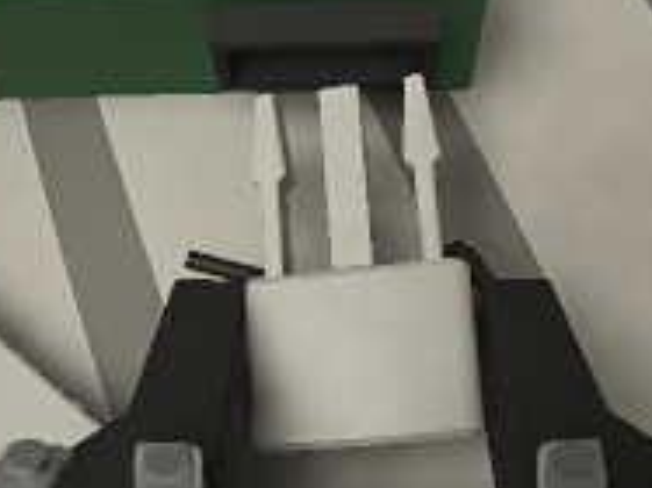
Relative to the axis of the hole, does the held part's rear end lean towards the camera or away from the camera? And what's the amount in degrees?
away, 9°
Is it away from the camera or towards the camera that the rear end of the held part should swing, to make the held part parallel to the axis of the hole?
towards
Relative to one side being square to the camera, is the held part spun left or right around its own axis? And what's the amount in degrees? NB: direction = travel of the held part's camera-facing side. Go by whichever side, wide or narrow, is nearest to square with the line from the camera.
left, 7°
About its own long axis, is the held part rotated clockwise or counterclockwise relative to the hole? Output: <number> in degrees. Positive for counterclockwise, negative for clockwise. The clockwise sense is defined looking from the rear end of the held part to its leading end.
8
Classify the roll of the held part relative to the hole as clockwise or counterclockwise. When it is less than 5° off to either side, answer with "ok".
counterclockwise
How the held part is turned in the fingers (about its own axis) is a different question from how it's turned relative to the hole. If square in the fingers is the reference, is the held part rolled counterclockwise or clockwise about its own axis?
counterclockwise
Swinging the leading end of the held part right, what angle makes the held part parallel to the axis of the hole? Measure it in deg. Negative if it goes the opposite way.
4
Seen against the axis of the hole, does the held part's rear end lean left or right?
right
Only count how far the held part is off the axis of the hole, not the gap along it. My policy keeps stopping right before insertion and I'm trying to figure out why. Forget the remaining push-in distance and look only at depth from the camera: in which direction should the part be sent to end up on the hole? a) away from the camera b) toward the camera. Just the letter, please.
b
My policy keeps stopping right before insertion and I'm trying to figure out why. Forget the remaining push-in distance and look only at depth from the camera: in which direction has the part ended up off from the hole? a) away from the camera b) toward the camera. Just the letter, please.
a
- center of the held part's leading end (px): x=341, y=94
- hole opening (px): x=325, y=65
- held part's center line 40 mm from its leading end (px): x=364, y=373
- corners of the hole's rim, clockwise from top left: x=224, y=50, x=424, y=47, x=421, y=80, x=232, y=83
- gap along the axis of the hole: 4 mm
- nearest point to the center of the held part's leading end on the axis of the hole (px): x=325, y=86
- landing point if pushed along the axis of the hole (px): x=341, y=73
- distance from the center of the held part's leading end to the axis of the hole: 3 mm
